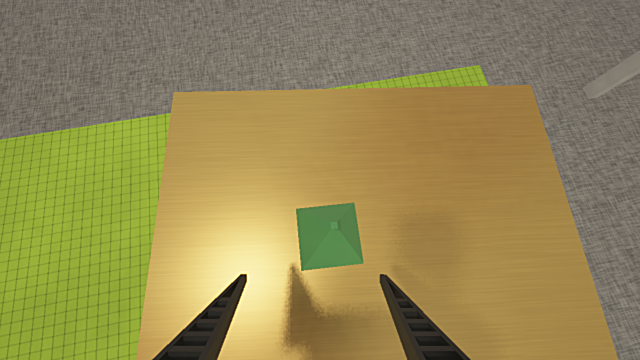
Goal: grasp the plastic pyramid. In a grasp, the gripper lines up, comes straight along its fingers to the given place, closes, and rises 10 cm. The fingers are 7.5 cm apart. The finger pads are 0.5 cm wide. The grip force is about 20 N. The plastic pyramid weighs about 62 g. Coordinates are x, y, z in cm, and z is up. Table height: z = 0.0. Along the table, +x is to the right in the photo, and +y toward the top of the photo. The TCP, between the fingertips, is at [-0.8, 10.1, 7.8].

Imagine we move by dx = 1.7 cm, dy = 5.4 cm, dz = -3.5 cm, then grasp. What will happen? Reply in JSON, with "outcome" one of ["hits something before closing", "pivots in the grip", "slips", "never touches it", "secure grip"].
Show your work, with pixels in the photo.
Open fingertips: [287, 198] and [386, 199]
Their height above the table: 4.4 cm
Way in: clear.
Between the pads: nothing. They close 0.4 cm to the side of it.
Answer: {"outcome": "never touches it"}
